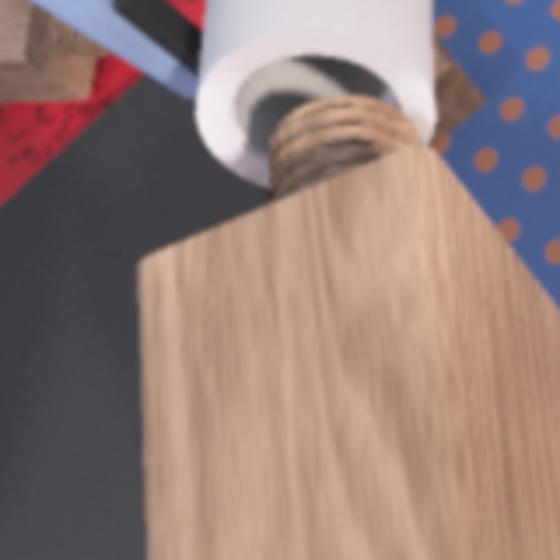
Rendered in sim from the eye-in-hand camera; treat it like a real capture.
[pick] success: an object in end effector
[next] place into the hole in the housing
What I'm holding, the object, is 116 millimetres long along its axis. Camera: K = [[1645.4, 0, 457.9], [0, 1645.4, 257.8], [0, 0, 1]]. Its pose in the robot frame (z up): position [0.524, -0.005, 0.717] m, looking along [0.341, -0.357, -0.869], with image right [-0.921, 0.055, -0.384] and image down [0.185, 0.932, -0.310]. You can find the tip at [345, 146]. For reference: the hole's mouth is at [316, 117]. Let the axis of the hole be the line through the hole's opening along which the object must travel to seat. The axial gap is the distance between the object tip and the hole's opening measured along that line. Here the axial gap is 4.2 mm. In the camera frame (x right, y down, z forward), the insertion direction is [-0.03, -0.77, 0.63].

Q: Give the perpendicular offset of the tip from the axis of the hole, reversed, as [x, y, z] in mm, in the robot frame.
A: [2.8, -0.1, 1.2]
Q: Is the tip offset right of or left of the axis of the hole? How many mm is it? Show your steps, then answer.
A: Tip at [345, 146], hole at [316, 117]
Gap along the axis ≈ 4.2 mm
Pushed straight in, it lands at [345, 116]
Its miss has a component of 29.3 px right
Scale that way ≈ 9.66 px/mm
Offset = 29.3 / 9.66 = 3.0 mm
Final answer: right, 3.0 mm
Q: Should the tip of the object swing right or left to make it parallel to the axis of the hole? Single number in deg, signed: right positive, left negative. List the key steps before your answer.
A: Tip at [345, 146]
30 mm back along its center line: [364, 385]
If it were straight, that would be at [341, 387]
The difference has a component of 22.9 px right
At about 11.04 px/mm, that's 22.9 / 11.04 = 2.1 mm
Its rear end leans asin(2.1 / 30) = 4° that way, so its tip points left
Final answer: 4
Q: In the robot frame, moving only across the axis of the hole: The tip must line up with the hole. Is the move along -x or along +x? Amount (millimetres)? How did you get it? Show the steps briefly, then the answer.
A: Move right ≈ -3.0 mm, along [-0.89, 0.05, -0.46]
Move farther from the camera ≈ 0.3 mm, along [0.45, 0.31, -0.84]
x: -3.0 × -0.89 + 0.3 × 0.45 = 2.8 mm
Final answer: +x, 2.8 mm
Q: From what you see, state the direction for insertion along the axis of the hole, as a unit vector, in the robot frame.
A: [0.10, -0.95, -0.30]
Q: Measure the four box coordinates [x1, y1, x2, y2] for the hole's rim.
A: [235, 58, 397, 171]
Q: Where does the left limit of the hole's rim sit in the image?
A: [235, 114]
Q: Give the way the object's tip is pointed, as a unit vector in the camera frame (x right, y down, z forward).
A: [-0.10, -0.77, 0.63]
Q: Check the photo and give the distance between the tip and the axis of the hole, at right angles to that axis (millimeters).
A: 3.0 mm
